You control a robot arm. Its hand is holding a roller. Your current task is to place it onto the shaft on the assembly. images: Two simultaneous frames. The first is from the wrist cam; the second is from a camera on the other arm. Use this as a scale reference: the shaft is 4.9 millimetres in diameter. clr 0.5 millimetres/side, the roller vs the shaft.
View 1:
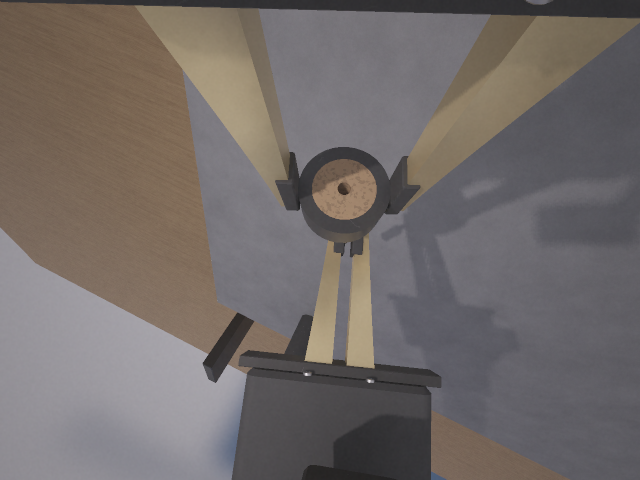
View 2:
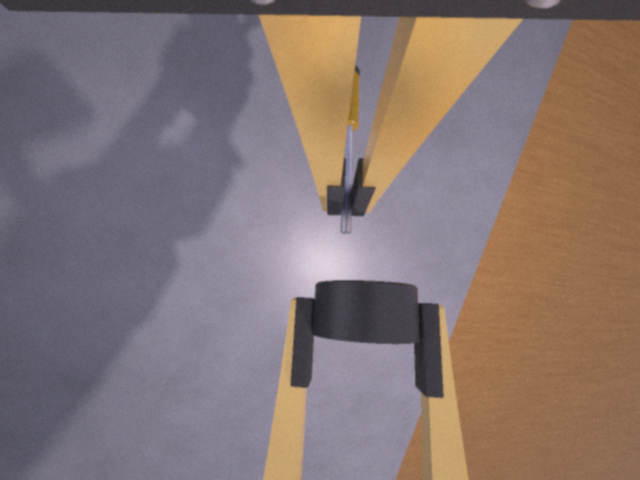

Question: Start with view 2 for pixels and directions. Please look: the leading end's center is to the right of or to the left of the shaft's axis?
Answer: right
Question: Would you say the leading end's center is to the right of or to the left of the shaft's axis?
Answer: right
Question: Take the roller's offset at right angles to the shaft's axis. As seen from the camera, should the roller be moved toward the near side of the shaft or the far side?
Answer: far
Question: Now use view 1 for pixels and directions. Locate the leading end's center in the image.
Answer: (341, 204)
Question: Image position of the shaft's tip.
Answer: (352, 207)
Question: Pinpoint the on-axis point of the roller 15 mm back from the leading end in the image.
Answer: (343, 192)
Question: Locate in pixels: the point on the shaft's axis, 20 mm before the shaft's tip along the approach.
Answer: (356, 195)
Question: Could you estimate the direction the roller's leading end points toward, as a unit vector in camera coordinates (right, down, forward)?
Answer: [0.01, 0.21, 0.98]
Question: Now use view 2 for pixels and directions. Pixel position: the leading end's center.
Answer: (364, 285)
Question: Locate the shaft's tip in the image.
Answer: (345, 232)
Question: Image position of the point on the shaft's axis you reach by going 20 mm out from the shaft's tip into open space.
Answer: (344, 277)
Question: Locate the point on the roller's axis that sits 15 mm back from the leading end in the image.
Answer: (364, 323)
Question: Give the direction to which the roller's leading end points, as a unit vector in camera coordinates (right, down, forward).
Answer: [0.05, -0.97, 0.23]
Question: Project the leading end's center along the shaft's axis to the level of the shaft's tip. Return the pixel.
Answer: (365, 229)
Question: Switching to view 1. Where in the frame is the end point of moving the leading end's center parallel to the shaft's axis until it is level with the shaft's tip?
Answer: (338, 217)
